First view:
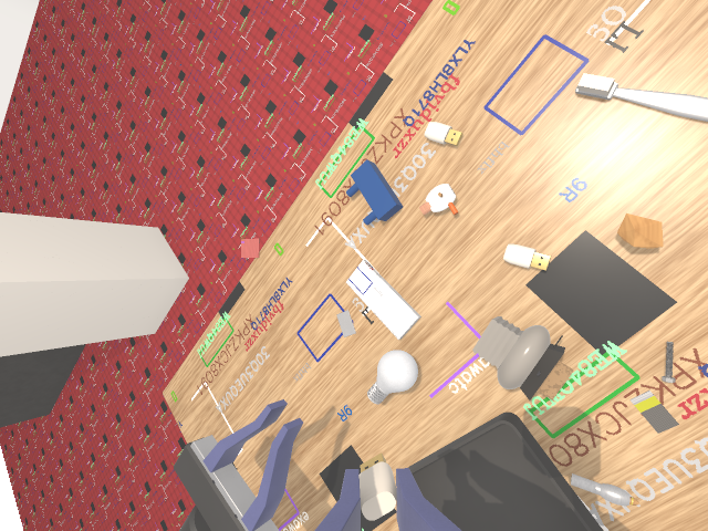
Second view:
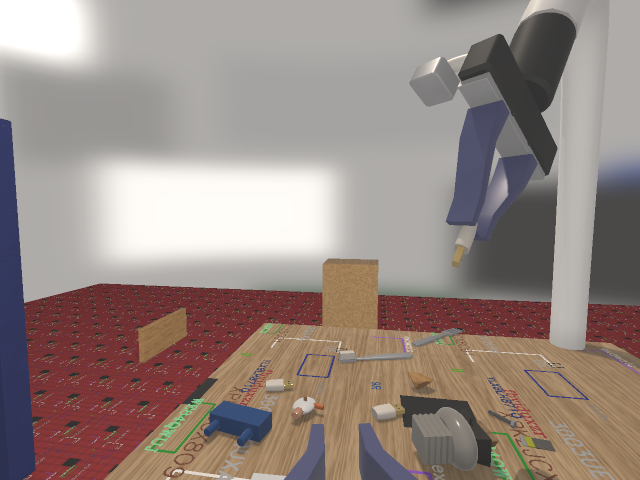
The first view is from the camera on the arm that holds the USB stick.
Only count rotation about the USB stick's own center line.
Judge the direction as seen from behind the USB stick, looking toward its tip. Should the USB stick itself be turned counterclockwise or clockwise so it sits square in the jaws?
Clockwise
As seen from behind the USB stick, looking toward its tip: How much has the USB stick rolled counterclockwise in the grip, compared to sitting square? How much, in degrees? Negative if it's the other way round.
29
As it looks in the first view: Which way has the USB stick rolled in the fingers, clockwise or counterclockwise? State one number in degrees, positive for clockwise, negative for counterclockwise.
-29
